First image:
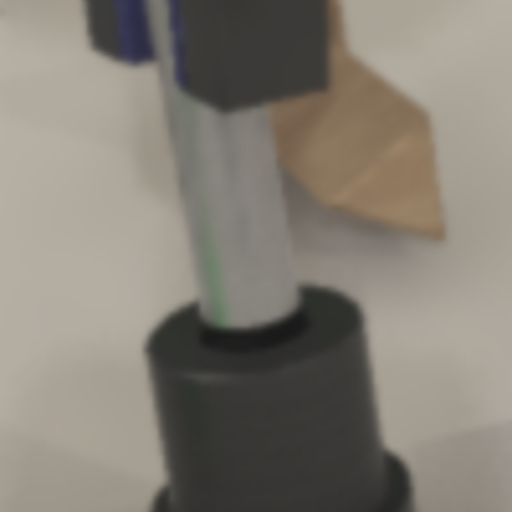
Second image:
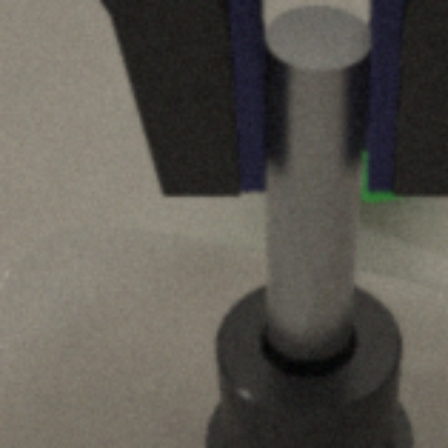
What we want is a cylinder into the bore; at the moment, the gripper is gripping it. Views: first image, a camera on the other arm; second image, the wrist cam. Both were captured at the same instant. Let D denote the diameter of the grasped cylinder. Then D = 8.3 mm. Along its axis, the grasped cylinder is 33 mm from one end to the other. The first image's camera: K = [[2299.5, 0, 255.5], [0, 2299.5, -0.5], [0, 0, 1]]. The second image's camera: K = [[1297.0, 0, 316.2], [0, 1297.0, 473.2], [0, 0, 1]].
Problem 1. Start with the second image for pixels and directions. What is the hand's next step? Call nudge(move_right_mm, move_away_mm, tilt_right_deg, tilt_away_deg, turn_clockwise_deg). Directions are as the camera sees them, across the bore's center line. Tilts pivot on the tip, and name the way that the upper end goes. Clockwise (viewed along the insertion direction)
nudge(0.0, 0.0, -2, 0, 0)
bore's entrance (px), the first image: (253, 326)
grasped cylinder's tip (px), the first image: (250, 307)
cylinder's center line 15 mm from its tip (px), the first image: (221, 137)
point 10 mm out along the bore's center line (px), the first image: (236, 215)
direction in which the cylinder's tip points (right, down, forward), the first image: [0.16, 0.96, 0.24]
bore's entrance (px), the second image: (308, 340)
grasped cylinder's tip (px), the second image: (308, 328)
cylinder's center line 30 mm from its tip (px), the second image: (318, 70)
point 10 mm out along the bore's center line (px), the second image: (308, 268)
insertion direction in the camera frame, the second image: [0.00, 0.59, 0.81]
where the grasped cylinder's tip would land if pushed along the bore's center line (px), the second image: (308, 340)
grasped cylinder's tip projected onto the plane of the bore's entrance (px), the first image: (253, 326)

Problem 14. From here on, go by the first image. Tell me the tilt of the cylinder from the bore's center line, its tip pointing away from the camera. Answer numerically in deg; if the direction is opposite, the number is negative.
-2
